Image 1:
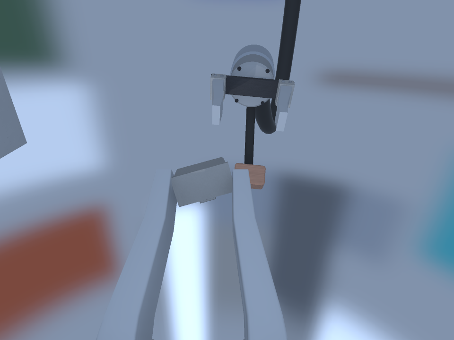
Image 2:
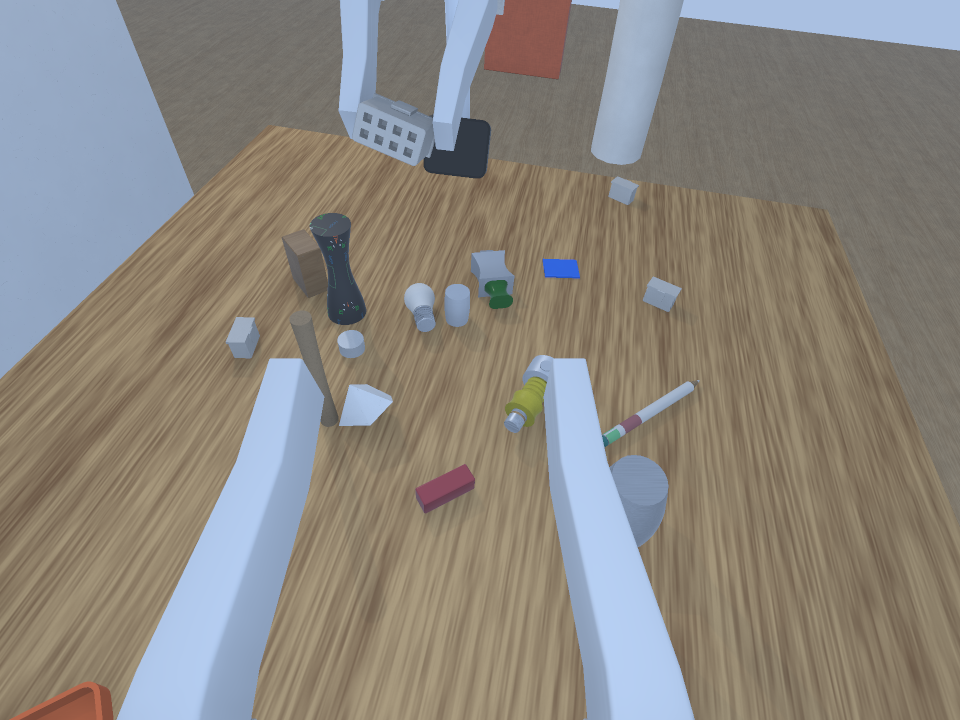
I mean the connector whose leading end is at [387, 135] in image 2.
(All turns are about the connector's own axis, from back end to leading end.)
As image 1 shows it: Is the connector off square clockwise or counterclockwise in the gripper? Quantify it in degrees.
counterclockwise, 15 degrees
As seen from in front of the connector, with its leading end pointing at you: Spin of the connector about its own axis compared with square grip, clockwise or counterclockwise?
clockwise
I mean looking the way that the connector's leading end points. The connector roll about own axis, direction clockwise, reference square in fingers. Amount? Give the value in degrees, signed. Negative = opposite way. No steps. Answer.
-15
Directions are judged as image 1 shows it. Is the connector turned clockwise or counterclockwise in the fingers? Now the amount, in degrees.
counterclockwise, 15 degrees
